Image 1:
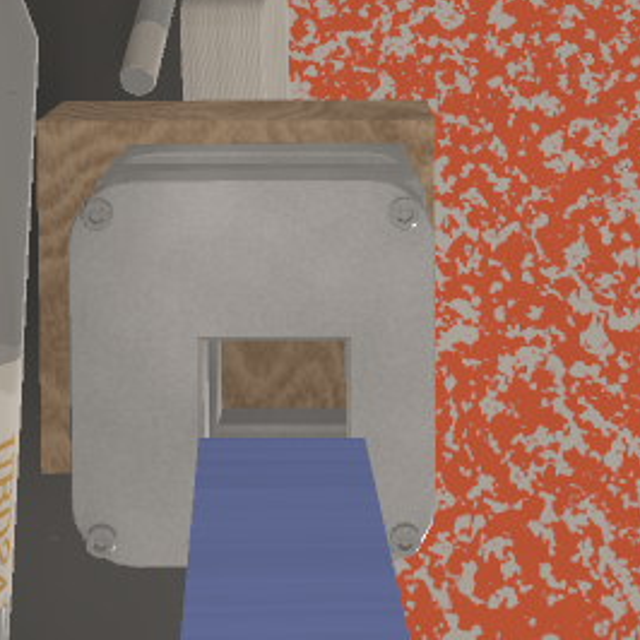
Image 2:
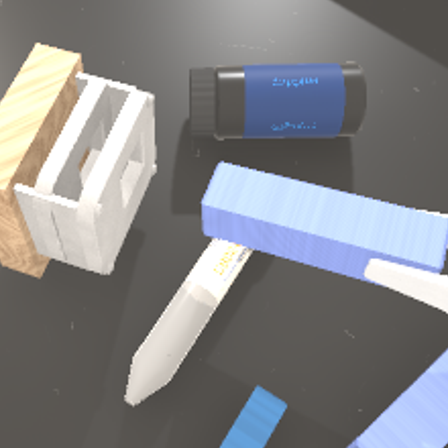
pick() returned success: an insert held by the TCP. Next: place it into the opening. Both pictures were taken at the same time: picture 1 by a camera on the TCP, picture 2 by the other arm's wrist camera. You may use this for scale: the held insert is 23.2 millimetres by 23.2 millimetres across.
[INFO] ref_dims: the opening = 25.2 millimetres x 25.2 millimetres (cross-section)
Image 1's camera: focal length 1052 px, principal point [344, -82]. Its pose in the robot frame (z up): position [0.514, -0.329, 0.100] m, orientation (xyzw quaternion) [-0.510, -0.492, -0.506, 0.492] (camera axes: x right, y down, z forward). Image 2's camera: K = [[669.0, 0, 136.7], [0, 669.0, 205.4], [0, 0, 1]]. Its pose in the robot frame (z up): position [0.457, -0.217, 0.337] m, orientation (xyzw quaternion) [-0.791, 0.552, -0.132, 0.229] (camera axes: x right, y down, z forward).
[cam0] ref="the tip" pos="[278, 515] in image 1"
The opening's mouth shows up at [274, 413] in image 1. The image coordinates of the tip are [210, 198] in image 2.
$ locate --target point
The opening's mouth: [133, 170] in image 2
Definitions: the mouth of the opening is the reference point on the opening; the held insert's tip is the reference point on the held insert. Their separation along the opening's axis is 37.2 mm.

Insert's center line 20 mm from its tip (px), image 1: [283, 609]
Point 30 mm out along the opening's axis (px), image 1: [260, 515]
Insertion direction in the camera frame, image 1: [0.00, -0.03, 1.00]
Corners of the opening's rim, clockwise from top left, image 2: [142, 132], [144, 164], [124, 207], [121, 177]
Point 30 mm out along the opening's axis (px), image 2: [197, 189]
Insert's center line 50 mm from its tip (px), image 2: [327, 229]
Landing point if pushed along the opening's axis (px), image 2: [129, 174]
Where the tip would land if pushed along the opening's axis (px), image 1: [292, 389]
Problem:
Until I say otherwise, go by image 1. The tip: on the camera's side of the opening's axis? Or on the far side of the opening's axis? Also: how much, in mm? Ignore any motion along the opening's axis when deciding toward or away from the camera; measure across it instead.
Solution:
Camera's side, 4.7 mm
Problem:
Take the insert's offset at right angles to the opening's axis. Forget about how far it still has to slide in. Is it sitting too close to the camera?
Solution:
Yes
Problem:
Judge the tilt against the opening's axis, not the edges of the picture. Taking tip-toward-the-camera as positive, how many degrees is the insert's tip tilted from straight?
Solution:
-2 degrees
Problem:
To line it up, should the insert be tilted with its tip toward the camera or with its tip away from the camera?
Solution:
Tilt it 2° with its tip toward the camera.
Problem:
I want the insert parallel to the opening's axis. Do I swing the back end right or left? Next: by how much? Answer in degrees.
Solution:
Left, 5°
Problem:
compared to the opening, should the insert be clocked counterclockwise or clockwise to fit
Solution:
counterclockwise
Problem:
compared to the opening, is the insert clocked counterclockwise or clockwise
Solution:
clockwise
